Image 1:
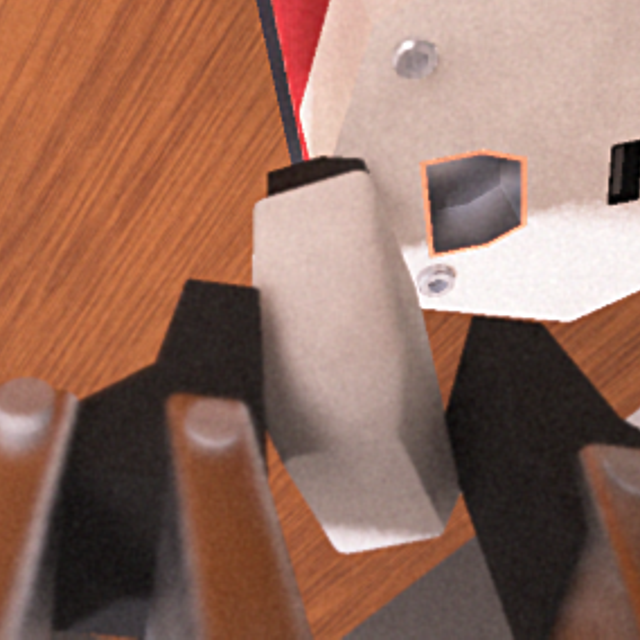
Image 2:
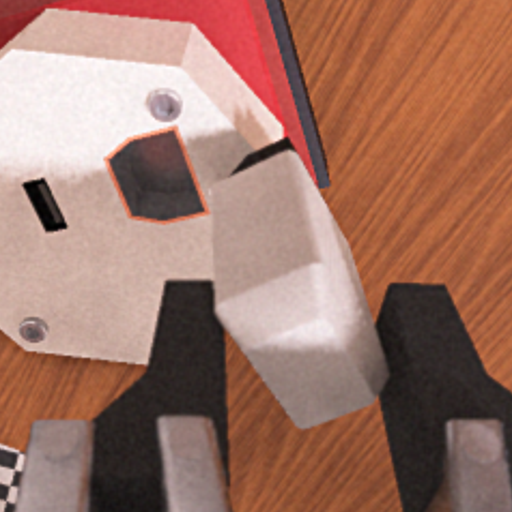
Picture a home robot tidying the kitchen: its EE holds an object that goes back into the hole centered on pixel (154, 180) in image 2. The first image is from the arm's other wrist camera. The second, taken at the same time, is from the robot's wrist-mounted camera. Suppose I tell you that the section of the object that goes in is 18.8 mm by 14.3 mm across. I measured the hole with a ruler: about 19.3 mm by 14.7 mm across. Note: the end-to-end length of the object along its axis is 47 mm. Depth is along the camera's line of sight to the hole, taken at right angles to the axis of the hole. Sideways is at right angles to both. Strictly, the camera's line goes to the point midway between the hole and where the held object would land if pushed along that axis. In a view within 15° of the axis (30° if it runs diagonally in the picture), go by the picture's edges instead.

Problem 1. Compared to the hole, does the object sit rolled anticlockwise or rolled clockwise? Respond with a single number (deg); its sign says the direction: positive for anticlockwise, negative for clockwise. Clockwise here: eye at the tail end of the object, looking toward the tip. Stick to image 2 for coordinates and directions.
10.9

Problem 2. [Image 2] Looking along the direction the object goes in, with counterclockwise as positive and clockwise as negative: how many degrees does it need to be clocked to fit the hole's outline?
-10.9°

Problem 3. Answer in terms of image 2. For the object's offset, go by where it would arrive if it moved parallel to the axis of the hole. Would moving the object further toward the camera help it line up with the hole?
No

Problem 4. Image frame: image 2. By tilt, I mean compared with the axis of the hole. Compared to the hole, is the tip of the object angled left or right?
Left.

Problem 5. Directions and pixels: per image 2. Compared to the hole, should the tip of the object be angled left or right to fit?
Right.
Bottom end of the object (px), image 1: (332, 203)
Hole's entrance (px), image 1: (475, 202)
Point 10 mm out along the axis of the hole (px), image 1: (497, 246)
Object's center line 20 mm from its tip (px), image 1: (343, 299)
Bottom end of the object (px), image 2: (275, 188)
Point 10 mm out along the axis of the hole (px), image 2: (147, 208)
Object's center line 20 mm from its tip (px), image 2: (287, 252)
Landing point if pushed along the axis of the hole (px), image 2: (275, 184)
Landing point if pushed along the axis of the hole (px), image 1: (330, 197)

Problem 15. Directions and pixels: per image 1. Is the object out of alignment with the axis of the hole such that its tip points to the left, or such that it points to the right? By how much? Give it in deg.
Right, 4.6°

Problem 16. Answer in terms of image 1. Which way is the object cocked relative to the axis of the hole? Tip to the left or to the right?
Right
